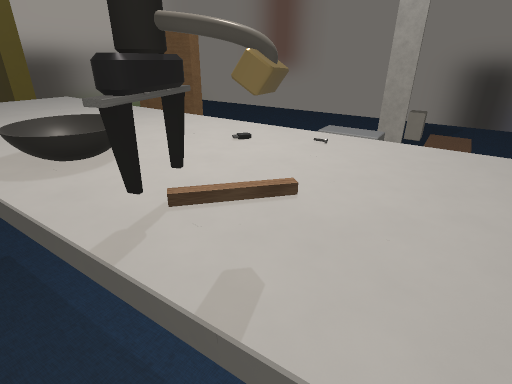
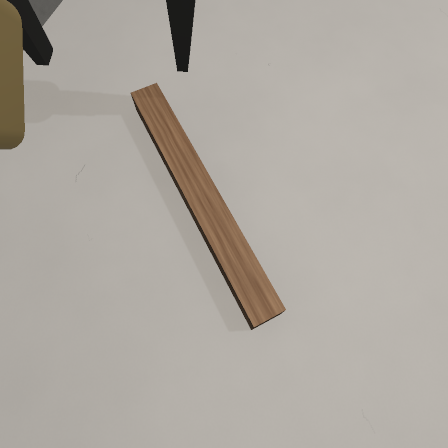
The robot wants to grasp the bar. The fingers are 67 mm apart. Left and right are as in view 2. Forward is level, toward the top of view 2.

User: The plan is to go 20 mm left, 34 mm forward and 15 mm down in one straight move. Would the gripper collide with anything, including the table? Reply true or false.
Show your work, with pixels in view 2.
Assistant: Path of the gripper's tip: (114, 61) to (94, 37)
Height above the table: 33 mm to 18 mm
Nothing is in the way.
Answer: false
